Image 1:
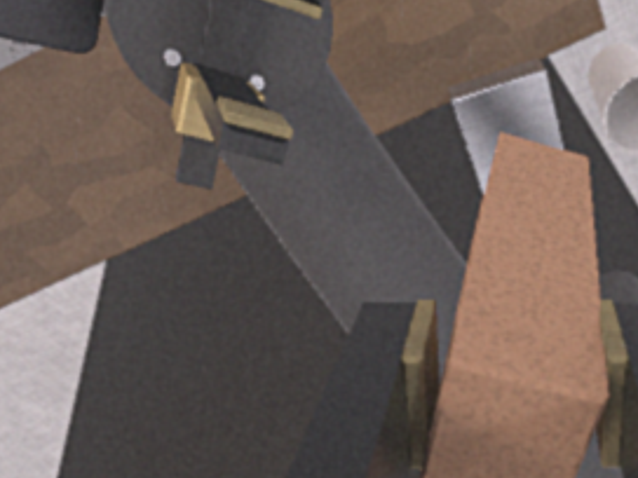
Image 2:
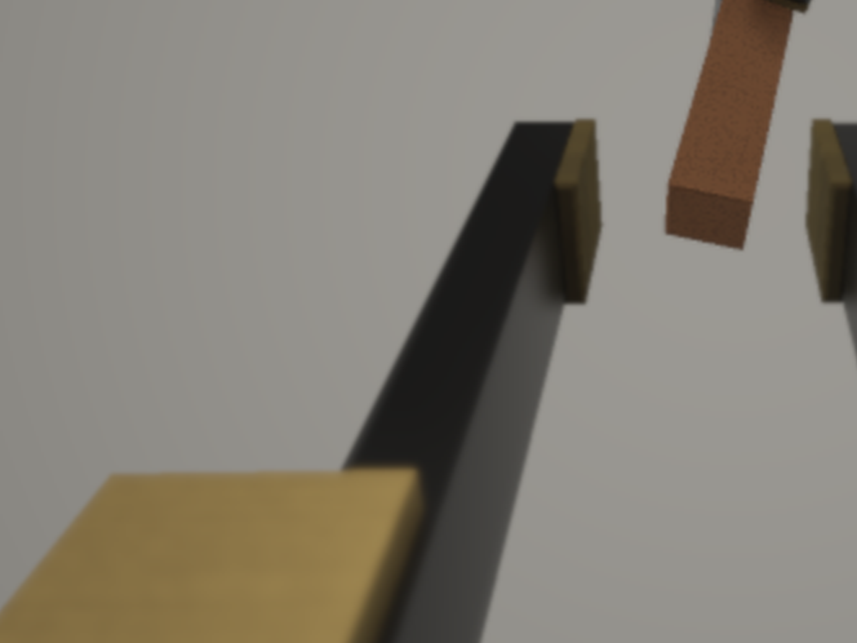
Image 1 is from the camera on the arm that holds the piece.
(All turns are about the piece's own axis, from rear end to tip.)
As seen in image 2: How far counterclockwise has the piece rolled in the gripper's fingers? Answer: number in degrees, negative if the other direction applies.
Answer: 15
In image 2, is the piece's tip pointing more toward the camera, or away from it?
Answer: Toward
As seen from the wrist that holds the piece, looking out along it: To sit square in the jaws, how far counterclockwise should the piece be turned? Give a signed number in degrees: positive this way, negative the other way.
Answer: 15
